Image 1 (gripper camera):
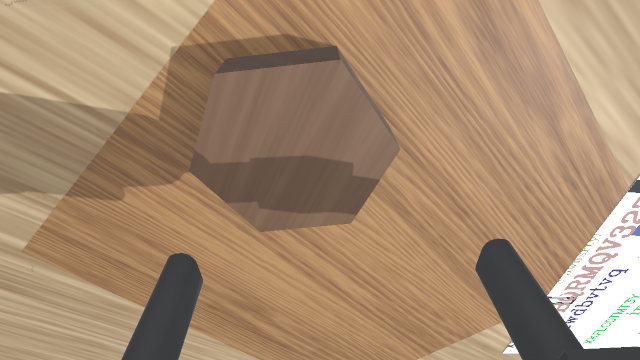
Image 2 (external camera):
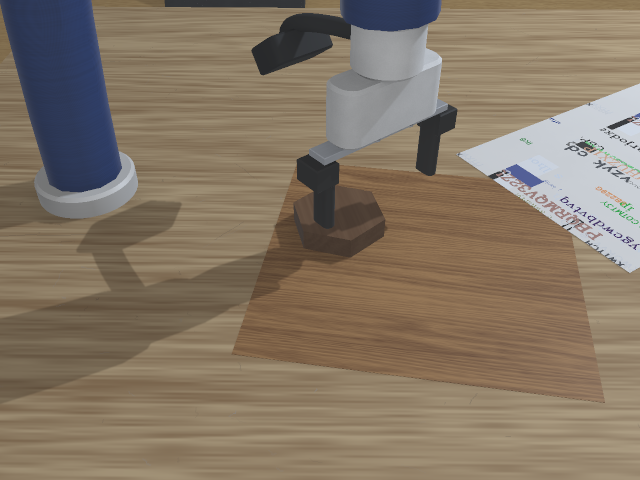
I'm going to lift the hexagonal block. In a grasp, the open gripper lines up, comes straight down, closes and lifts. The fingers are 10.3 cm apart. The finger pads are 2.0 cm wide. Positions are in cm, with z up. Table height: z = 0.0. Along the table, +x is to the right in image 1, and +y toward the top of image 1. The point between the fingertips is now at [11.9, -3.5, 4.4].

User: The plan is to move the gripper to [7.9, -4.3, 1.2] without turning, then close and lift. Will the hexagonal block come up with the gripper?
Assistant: No.

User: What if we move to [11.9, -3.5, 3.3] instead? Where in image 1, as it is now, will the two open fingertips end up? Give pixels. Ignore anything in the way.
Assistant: [208, 245] and [464, 233]

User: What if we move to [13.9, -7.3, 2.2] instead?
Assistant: [269, 282] and [476, 273]
